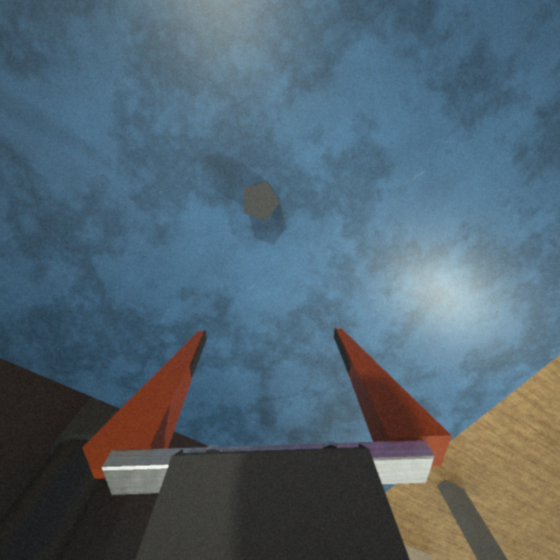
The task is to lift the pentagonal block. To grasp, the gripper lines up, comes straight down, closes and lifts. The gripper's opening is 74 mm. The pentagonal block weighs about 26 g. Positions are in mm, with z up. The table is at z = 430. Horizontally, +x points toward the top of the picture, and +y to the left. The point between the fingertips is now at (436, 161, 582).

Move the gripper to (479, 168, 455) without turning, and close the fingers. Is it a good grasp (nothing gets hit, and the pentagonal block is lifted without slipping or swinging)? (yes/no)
no

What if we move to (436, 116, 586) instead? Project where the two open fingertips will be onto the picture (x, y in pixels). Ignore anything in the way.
(285, 336) and (413, 334)

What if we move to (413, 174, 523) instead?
(209, 318) and (300, 316)

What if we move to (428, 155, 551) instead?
(226, 319) and (331, 317)

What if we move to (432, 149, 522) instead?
(238, 295) and (330, 294)
